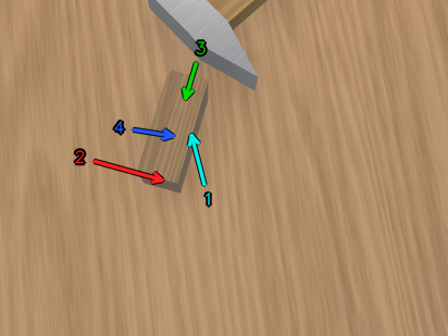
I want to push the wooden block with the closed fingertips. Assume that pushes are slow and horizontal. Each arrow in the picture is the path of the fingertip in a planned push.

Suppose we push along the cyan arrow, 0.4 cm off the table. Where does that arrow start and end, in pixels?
From (204, 184) to (191, 135)

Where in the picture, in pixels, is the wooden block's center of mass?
(175, 133)

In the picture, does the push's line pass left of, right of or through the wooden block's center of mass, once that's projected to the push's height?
Right of it

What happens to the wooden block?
It slides, and turns counterclockwise by about 10° (seen from above).
